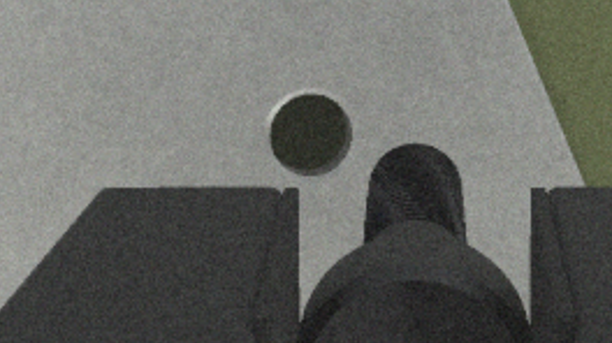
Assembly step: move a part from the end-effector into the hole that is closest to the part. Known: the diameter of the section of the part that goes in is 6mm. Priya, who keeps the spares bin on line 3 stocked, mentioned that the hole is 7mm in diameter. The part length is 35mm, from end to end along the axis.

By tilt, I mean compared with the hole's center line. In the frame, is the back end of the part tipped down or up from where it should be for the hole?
down
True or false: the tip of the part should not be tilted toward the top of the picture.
True
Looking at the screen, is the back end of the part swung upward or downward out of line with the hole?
downward
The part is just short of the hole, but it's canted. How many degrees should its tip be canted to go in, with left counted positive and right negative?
+9°
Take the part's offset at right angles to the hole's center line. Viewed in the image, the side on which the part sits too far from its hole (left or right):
Right
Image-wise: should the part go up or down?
Down
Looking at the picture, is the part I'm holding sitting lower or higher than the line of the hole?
higher
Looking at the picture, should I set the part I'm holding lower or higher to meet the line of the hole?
lower
